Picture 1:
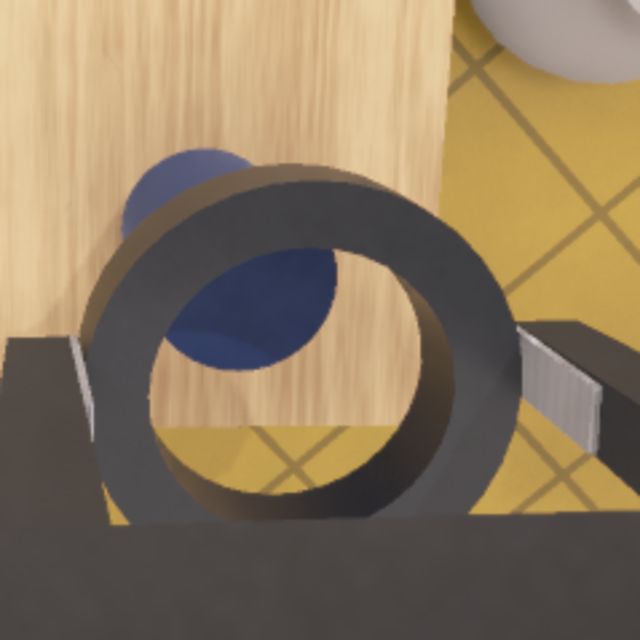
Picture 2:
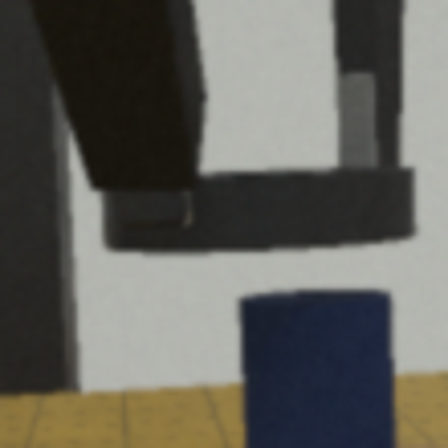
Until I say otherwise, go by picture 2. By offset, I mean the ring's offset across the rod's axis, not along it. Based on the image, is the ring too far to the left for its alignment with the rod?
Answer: Yes
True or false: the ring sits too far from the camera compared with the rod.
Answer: True
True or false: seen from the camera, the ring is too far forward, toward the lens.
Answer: False
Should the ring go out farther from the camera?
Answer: No
